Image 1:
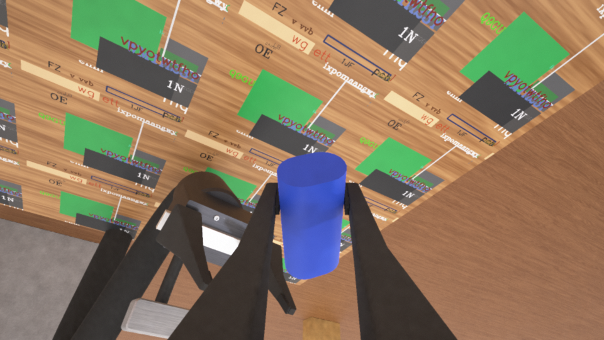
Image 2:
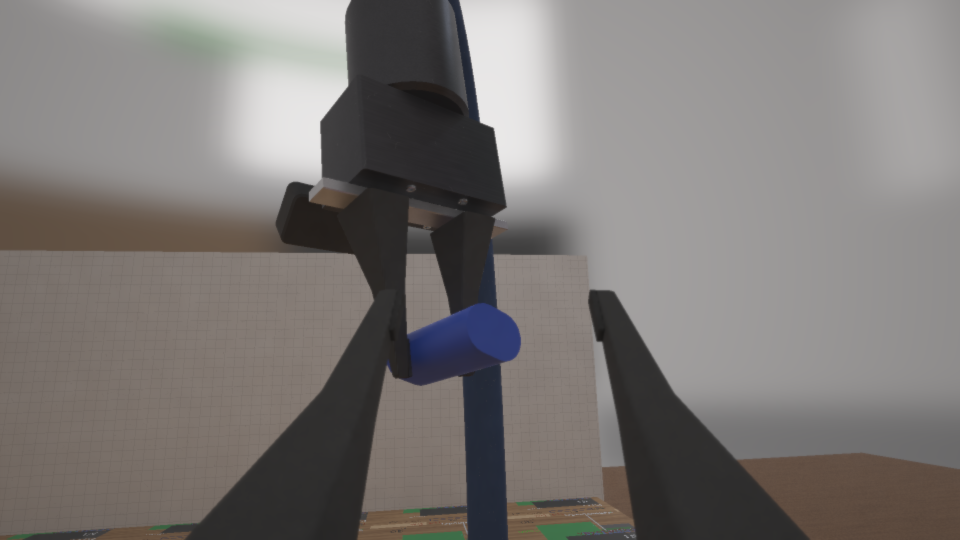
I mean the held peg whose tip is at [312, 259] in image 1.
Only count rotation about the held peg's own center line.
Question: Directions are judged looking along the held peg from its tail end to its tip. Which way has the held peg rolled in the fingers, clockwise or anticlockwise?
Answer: Anticlockwise

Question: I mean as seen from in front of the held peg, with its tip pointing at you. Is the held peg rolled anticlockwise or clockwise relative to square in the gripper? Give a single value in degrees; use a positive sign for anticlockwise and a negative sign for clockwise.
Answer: -20

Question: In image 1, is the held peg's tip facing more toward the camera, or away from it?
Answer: Away

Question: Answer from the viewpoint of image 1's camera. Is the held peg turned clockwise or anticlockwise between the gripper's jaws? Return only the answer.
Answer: Anticlockwise

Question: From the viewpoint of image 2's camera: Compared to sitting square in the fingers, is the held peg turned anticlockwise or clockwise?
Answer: Clockwise
